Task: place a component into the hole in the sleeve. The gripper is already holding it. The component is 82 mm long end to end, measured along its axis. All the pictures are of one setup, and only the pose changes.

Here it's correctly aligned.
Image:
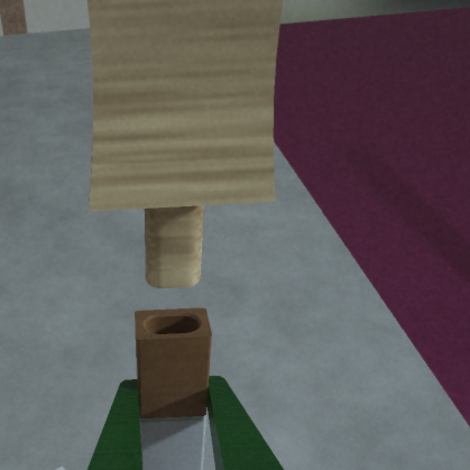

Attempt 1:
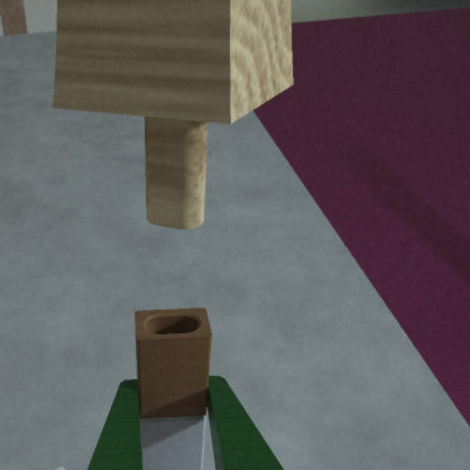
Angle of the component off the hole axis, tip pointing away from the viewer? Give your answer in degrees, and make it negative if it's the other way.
-2.8

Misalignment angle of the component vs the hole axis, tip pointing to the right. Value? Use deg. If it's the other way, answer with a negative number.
0.4

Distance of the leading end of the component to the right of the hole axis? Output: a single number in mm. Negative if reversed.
0.2

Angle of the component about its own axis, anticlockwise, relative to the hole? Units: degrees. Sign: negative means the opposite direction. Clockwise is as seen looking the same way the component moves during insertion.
-31.3

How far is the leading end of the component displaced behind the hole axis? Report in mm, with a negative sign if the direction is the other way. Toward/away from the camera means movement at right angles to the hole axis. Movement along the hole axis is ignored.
-1.9
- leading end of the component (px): (174, 221)
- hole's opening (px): (172, 323)
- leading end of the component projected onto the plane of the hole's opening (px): (172, 328)

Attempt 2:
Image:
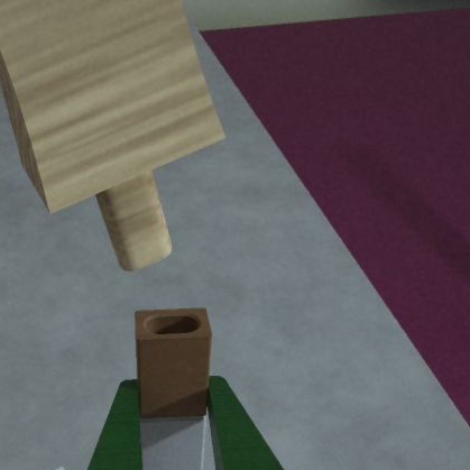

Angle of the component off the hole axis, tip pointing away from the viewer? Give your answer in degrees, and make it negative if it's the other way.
1.9

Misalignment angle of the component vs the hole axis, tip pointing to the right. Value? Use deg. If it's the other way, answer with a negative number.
14.4

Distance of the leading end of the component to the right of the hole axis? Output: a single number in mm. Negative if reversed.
-5.2

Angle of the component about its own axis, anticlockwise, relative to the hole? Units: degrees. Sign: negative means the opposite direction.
16.1

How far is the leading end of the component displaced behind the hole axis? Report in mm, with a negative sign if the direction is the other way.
-0.3
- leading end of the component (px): (146, 257)
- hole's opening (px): (172, 323)
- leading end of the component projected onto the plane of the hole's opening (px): (147, 324)

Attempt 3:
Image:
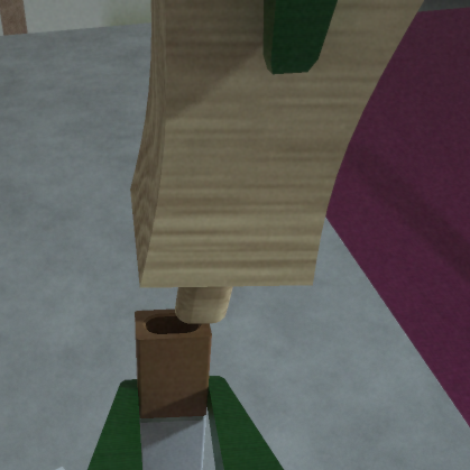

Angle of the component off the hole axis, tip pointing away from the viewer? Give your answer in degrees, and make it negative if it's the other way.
14.0

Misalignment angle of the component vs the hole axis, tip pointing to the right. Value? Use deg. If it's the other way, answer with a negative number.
-5.5

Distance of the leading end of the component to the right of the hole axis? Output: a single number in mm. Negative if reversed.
5.7

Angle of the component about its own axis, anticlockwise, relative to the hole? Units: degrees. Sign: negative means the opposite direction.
1.9

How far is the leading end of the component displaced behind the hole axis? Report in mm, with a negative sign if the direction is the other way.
2.5
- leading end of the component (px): (200, 312)
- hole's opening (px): (172, 323)
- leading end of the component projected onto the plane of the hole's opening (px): (199, 317)
